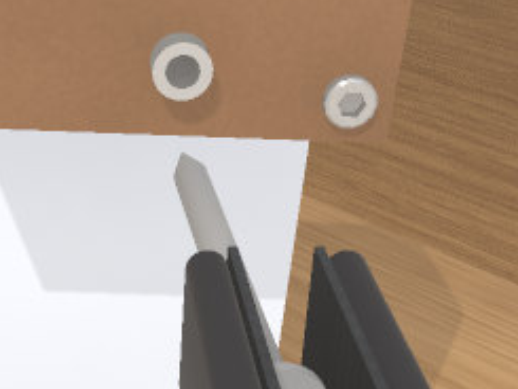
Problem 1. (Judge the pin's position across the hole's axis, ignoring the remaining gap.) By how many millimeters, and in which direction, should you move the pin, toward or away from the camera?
6.8 mm toward the camera
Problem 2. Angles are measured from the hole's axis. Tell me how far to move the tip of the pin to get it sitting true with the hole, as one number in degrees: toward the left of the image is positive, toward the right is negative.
-3°
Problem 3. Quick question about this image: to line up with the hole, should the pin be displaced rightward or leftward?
It should be displaced rightward.
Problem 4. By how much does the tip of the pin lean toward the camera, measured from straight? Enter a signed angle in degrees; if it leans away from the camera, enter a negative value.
3°
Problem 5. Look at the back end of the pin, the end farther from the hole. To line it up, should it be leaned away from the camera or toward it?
Toward it
